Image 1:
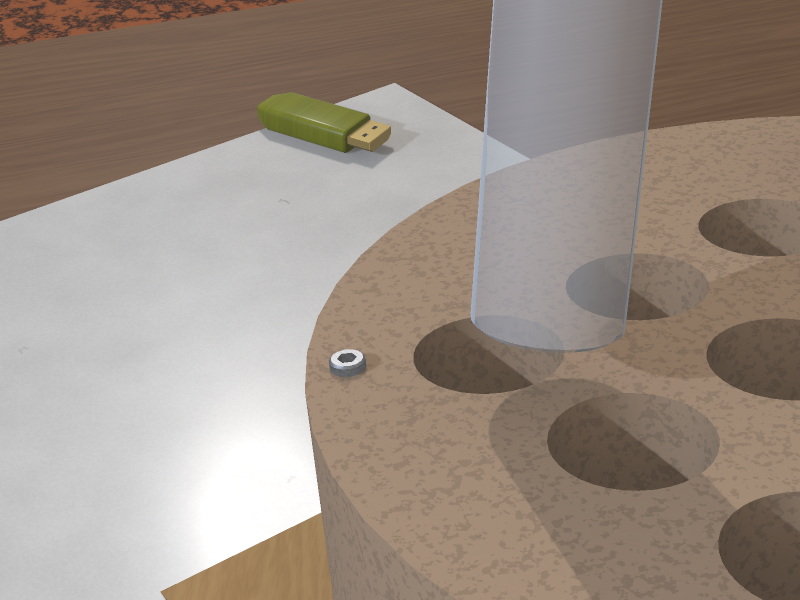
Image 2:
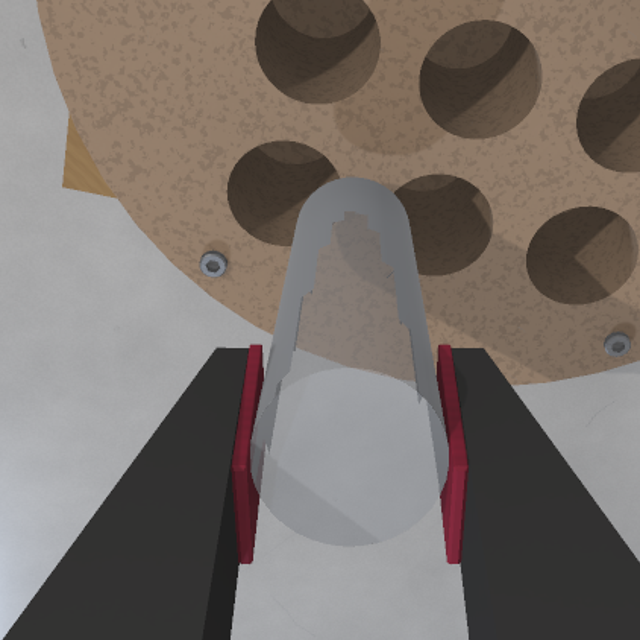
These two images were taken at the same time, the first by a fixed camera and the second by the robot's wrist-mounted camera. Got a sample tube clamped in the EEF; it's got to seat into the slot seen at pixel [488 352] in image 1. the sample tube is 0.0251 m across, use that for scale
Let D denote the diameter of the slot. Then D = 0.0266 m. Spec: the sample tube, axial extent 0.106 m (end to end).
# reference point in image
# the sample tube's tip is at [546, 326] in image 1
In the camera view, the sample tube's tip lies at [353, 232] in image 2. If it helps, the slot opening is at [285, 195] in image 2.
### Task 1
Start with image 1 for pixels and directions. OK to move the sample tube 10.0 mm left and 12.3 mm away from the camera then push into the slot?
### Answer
No. Tilt the sample tube's rear end 7° left and 9° toward the camera, pivoting on its leading end. Then make that move, and guide it straight in.
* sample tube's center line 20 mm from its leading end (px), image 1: [557, 208]
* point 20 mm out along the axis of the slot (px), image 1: [482, 251]
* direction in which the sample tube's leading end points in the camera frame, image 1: [-0.05, 0.94, 0.33]
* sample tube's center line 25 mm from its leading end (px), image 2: [352, 266]
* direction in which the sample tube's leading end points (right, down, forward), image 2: [0.00, -0.34, 0.94]
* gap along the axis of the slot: 11.8 mm
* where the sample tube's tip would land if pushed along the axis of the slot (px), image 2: [353, 208]
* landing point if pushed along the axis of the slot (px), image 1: [549, 388]
